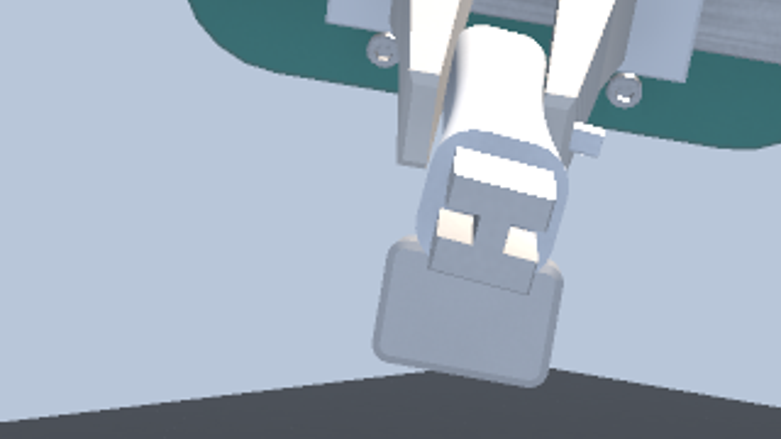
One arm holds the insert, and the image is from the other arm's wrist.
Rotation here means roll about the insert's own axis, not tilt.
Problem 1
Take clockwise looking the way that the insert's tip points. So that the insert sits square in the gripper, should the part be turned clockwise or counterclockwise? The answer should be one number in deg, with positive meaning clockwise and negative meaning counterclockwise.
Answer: 6
